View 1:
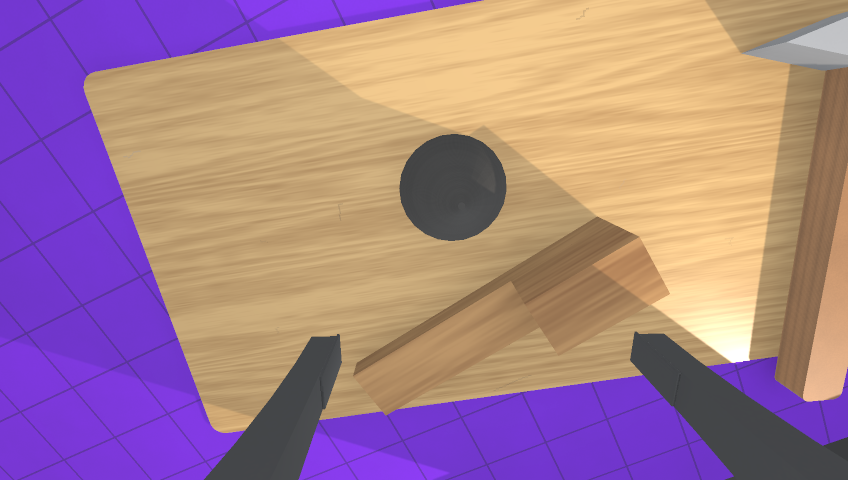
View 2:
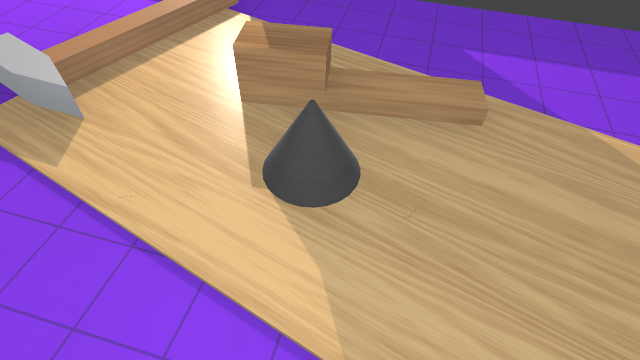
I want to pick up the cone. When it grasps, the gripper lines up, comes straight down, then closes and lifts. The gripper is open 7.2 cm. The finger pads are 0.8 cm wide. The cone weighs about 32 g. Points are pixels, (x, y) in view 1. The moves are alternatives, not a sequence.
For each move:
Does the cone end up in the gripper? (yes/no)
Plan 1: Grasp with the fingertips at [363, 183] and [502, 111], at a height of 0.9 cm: no
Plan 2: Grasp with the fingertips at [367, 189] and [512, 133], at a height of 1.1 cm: no
